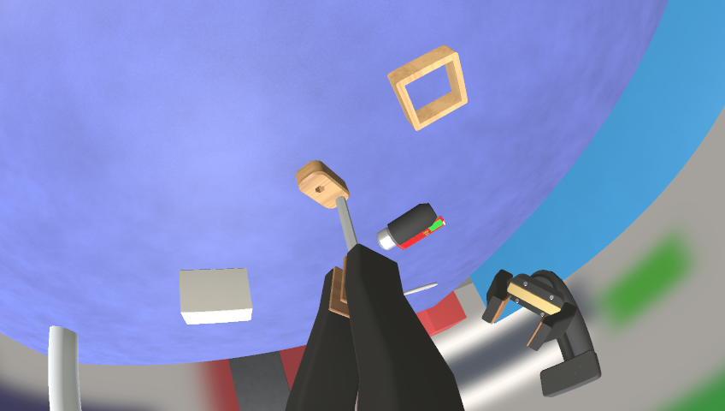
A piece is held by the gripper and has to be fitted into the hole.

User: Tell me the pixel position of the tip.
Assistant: (340, 198)

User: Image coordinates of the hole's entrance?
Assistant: (320, 189)

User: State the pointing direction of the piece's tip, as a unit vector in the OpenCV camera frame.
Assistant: [-0.25, -0.80, 0.55]

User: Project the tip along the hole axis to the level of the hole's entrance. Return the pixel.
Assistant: (334, 184)

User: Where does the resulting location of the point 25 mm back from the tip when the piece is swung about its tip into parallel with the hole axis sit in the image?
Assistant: (354, 237)

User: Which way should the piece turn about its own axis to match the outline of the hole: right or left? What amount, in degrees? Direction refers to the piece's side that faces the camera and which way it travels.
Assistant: Can't tell exactly from this view: somewhere between 1° right and 37° right. A closer look or another angle would help.

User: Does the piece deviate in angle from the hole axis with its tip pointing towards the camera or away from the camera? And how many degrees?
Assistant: Towards, 2°

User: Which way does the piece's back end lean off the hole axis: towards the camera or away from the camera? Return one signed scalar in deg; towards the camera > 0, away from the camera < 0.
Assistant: -2

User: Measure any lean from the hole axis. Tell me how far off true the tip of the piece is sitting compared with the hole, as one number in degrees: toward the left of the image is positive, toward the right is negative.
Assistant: -5°
